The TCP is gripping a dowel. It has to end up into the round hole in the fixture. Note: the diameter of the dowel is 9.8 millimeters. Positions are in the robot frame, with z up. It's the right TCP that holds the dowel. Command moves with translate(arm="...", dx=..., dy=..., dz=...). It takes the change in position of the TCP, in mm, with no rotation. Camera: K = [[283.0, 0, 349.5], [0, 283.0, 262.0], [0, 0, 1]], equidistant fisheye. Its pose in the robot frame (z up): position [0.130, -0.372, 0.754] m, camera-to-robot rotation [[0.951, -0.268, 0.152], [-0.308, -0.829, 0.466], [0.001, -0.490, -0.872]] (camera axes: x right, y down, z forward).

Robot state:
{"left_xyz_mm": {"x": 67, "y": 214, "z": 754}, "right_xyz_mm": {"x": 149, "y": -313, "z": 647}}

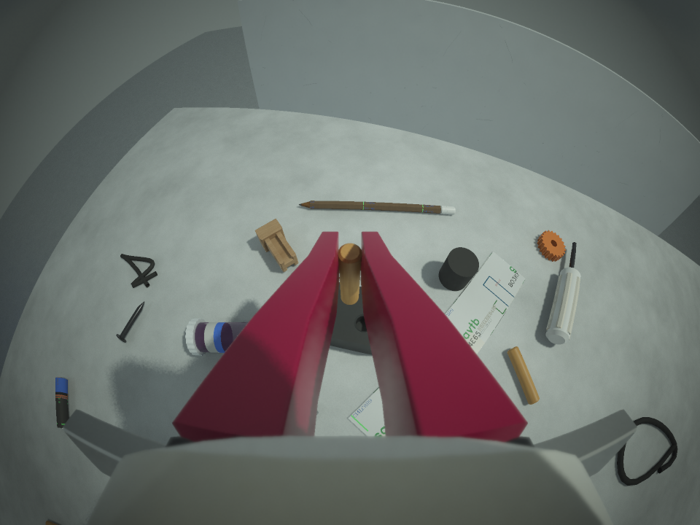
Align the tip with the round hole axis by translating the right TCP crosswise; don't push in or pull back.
translate(arm="right", dx=7, dy=-9, dz=0)
